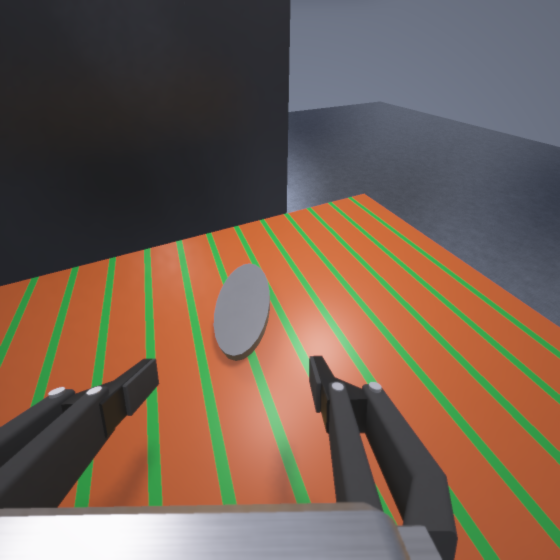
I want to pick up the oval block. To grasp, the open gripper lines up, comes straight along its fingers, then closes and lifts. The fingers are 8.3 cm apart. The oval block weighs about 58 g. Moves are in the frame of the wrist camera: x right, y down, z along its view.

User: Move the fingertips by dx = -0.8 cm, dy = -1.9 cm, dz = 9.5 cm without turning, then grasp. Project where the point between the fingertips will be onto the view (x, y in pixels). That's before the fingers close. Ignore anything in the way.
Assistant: (246, 310)

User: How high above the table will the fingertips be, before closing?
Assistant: 1.2 cm

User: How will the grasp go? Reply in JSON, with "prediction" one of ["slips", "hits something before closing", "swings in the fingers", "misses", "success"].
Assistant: {"prediction": "success"}
